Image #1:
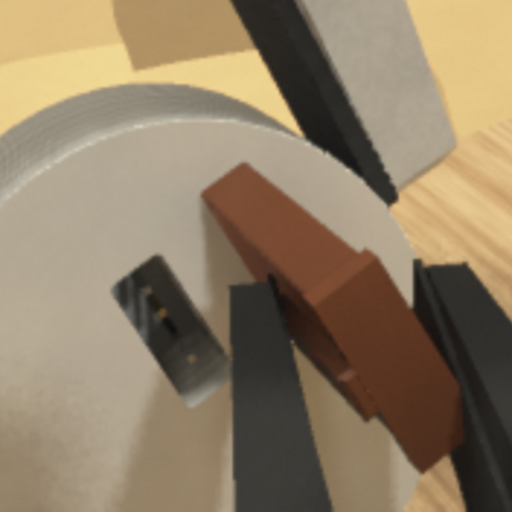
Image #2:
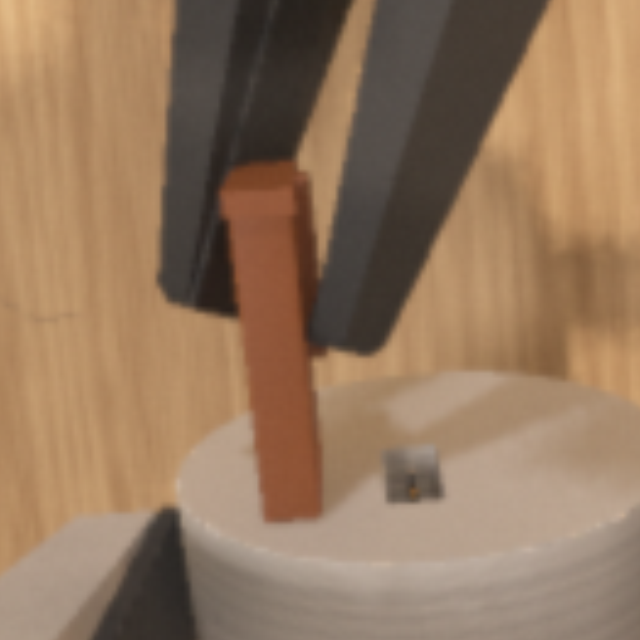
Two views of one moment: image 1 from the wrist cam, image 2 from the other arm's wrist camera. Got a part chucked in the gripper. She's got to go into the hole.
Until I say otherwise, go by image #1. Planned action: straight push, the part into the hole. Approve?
No. Shift the part 7.7 mm left and 7.9 mm toward the bottom of the picture. Then guide it straight in.

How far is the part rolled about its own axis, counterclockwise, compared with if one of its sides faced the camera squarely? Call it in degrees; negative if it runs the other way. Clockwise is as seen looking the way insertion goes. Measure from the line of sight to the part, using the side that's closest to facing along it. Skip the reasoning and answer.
-13

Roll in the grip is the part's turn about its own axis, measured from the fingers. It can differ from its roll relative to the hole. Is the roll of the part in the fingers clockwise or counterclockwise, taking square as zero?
counterclockwise
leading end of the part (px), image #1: [259, 235]
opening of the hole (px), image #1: [174, 331]
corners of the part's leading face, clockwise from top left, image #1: [197, 192], [244, 158], [319, 276], [274, 311]
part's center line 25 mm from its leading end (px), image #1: [377, 345]
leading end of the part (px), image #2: [295, 492]
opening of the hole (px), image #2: [411, 473]
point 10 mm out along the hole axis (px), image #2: [404, 372]
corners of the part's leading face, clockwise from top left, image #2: [270, 467], [323, 463], [322, 520], [263, 525]
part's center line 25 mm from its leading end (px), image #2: [266, 220]
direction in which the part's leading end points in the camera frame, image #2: [0.02, 0.94, 0.33]
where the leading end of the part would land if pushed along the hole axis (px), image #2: [295, 494]
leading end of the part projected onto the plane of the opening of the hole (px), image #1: [258, 234]
